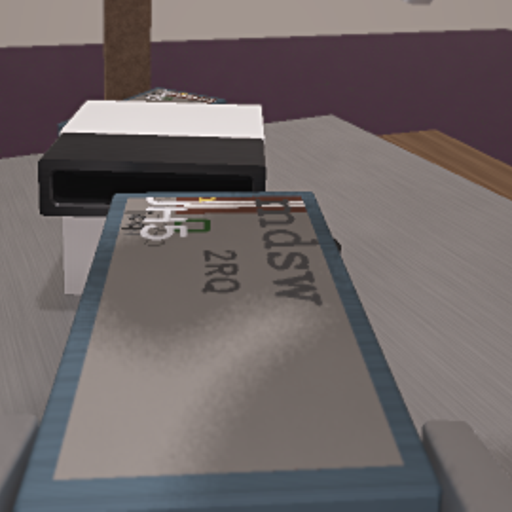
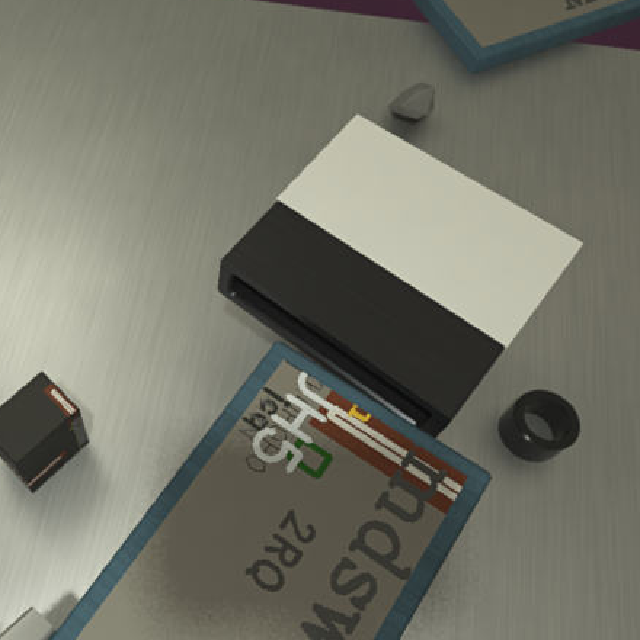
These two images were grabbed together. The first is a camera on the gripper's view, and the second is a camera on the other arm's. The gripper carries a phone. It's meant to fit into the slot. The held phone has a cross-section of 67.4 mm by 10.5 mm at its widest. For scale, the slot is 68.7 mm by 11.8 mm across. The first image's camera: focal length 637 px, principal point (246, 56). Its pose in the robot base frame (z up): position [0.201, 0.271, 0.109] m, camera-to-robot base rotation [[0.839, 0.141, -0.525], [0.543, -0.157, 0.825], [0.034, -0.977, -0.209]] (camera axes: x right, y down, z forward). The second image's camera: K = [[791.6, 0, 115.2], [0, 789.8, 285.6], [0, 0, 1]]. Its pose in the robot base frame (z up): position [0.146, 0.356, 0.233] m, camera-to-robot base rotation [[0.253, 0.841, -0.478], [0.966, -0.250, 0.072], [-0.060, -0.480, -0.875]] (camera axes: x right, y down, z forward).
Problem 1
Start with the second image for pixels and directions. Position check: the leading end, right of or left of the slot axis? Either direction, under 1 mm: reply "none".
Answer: Right

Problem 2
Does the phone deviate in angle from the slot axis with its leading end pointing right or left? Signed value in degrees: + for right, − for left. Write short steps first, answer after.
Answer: Leading end at (376, 408)
50 mm back along its center line: (281, 552)
If it were straight, that would be at (270, 544)
The difference has a component of 13.1 px right
At about 4.04 px/mm, that's 13.1 / 4.04 = 3.2 mm
Its tail end leans asin(3.2 / 50) = 4° that way, so its leading end points left
Final answer: -4

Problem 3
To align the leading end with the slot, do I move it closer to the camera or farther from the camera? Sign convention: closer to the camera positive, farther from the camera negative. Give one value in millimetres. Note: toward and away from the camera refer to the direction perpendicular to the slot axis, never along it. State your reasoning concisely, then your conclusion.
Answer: The second image: leading end at (376, 408), slot at (323, 349)
The first image: leading end at (214, 205), slot at (152, 190)
Let g be the gap along the axis, d the offset away from the second image's camera, and s the offset to the right in the second image
s ≈ 21.9 mm
In the second image it looks 3.8 mm out along the axis: 0.9 g + 0.43 d - 0.02 s = 3.8
In the first image it looks -1.6 mm out along the axis: 0.42 g + 0.88 d - 0.19 s = -1.6
Solving: g = 4.3 mm, d = 0.9 mm
Final answer: +0.9
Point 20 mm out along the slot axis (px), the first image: (143, 217)
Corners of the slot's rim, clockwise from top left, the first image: (51, 171), (252, 177), (251, 209), (52, 203)
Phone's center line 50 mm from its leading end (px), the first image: (219, 286)
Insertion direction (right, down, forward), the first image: [-0.01, -0.21, 0.98]
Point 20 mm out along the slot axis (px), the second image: (282, 397)
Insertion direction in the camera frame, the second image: [0.67, -0.67, 0.32]
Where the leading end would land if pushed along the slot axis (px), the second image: (384, 397)
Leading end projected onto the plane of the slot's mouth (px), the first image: (215, 200)
